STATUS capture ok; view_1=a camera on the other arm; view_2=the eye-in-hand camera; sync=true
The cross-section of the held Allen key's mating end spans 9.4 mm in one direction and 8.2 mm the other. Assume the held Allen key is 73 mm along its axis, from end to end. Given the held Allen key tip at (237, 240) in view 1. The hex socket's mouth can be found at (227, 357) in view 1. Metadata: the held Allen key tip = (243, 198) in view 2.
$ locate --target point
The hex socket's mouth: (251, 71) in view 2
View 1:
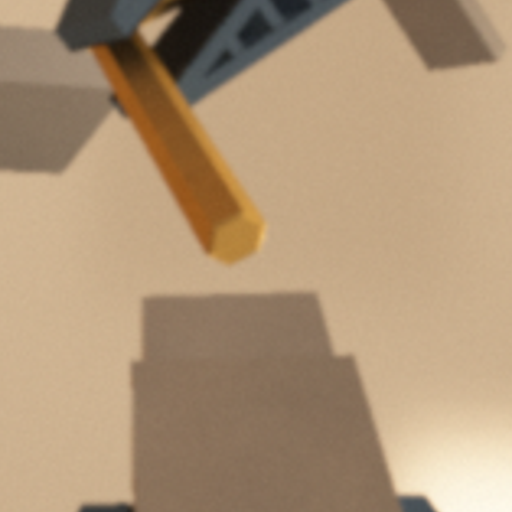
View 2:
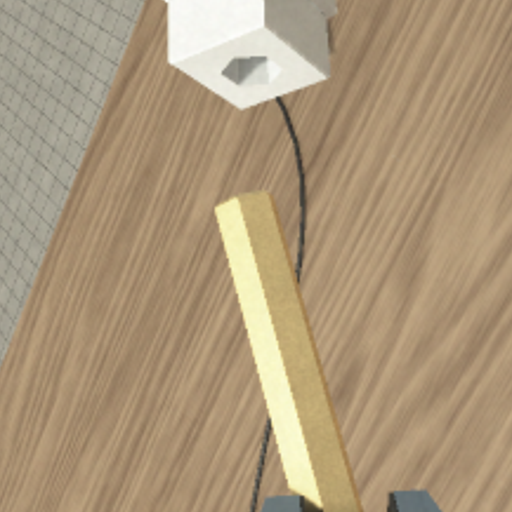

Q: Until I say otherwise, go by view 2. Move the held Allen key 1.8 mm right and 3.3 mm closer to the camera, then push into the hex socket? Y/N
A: No. That move goes the wrong way. Tilt the held Allen key's tail end 13.4° left and 10.2° closer to the camera, pivoting on its tip. Turn it 20.3° counterclockwise, as seen from its tail end. Shift the held Allen key 1.8 mm right and 3.3 mm farther from the camera. Then slide it straight in.
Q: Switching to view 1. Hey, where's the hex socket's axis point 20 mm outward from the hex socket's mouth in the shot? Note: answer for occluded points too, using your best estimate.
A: (212, 259)
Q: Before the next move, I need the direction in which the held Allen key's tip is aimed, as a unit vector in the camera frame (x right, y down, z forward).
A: [0.31, 0.47, -0.83]
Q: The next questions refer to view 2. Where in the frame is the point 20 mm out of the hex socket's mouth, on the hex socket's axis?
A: (255, 182)
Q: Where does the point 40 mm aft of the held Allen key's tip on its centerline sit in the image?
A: (319, 472)
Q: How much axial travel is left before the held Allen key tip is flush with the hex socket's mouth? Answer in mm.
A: 23.9 mm
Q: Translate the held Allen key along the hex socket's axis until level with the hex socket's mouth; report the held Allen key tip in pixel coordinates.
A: (239, 61)
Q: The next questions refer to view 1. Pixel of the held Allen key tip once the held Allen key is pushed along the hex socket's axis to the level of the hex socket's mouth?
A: (259, 354)
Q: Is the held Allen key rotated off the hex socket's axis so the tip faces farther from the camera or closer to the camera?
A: farther
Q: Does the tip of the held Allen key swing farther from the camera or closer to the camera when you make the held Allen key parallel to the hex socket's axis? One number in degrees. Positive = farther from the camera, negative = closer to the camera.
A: -8.2
